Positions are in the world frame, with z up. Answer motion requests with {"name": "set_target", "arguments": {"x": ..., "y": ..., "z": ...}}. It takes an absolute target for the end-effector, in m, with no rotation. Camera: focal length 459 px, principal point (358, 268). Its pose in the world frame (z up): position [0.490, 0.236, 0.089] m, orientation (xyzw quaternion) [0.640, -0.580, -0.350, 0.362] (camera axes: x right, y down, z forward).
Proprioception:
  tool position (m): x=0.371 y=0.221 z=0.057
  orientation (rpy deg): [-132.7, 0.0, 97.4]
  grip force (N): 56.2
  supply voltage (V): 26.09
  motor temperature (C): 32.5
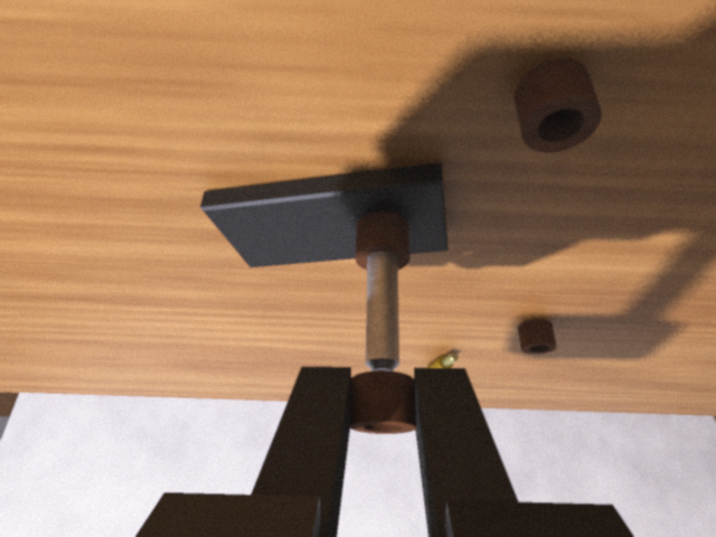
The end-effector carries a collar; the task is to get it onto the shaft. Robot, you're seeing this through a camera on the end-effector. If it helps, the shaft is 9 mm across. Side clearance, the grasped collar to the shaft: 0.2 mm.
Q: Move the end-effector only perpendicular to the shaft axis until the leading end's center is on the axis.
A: {"name": "set_target", "arguments": {"x": 0.370, "y": 0.221, "z": 0.057}}
